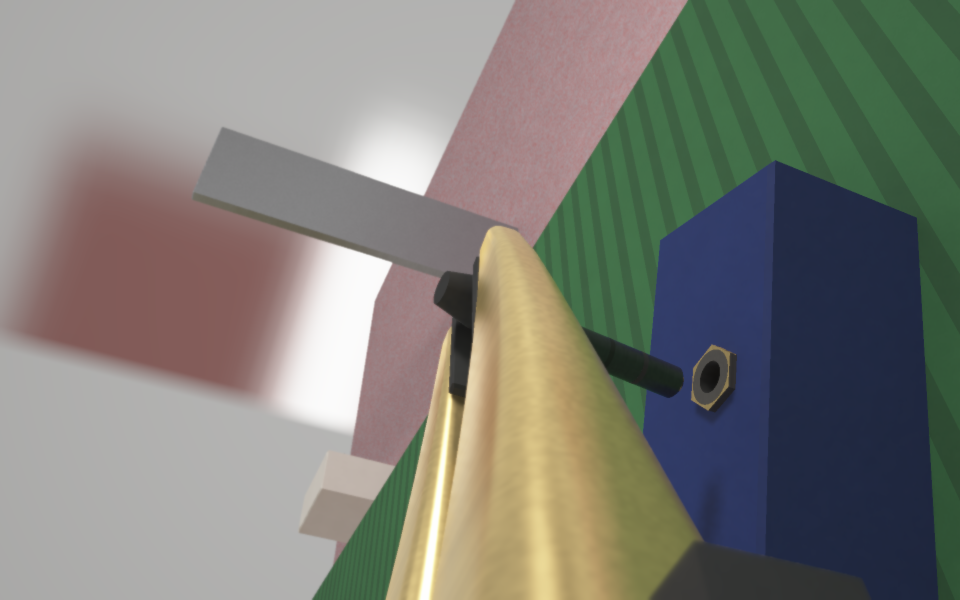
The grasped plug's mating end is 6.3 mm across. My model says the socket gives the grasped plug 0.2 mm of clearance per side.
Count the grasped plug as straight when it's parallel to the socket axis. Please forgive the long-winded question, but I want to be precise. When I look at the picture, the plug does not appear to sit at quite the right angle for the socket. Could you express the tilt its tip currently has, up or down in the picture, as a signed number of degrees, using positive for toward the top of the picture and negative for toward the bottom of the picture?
-4.7°

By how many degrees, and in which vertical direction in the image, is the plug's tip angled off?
4.7° down

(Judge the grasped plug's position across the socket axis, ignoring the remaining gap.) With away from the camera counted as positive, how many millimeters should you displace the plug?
6.3 mm

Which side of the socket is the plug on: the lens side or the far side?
the lens side

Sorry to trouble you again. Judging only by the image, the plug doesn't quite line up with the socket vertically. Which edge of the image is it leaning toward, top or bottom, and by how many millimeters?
Bottom, 3.2 mm

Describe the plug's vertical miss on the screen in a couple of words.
Too far down

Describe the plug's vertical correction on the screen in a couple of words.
Move it up

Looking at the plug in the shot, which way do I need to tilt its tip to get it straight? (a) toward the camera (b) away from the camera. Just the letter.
a
